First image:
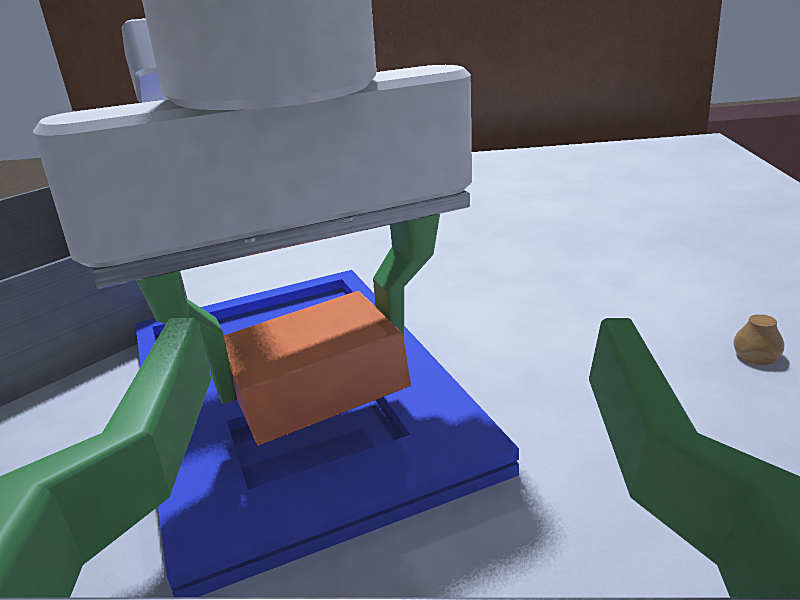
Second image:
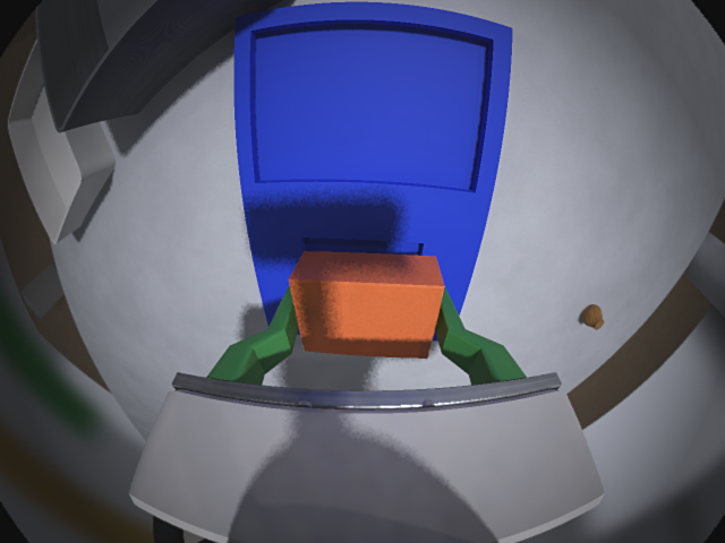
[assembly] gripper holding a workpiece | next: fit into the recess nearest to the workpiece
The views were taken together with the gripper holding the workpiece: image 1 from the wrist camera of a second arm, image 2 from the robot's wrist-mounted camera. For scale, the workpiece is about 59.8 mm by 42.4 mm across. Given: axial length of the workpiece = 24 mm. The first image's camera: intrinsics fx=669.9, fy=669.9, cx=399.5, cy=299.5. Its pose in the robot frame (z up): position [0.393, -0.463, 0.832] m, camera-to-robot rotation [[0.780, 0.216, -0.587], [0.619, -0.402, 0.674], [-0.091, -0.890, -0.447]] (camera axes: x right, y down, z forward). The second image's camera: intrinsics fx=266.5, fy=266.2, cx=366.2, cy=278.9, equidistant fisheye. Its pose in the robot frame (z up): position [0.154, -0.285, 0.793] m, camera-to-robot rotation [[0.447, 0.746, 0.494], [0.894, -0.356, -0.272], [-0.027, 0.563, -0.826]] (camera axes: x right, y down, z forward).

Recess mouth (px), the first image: (315, 427)
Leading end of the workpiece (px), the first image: (318, 387)
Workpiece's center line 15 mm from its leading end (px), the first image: (311, 355)
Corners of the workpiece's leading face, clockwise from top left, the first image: (233, 388), (367, 340), (409, 386), (259, 445)
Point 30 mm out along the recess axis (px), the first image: (303, 362)
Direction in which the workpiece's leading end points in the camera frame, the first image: [0.14, 0.88, 0.46]
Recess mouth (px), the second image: (360, 277)
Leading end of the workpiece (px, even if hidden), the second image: (369, 290)
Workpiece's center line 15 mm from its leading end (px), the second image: (366, 310)
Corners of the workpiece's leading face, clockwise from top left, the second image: (306, 251), (434, 256), (423, 323), (315, 318)
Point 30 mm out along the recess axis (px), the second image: (357, 314)
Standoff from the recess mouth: 15.6 mm
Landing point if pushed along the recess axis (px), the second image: (369, 273)
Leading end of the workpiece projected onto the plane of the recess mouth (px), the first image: (324, 420)
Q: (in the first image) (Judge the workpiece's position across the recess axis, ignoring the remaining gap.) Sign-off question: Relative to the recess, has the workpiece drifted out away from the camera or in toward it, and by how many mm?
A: Out away from the camera, 3.5 mm
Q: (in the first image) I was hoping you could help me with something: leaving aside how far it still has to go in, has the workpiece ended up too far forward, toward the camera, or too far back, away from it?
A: back
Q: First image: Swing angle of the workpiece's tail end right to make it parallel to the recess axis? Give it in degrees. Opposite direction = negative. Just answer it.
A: 3
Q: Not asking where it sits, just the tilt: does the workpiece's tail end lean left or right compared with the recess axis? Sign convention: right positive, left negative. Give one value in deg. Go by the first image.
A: -3
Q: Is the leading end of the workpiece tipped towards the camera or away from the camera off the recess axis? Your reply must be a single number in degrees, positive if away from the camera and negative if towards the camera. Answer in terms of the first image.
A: 1
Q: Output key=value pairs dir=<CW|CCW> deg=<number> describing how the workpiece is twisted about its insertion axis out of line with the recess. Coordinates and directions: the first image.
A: dir=CCW deg=2
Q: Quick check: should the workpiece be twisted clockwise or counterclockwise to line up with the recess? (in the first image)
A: clockwise
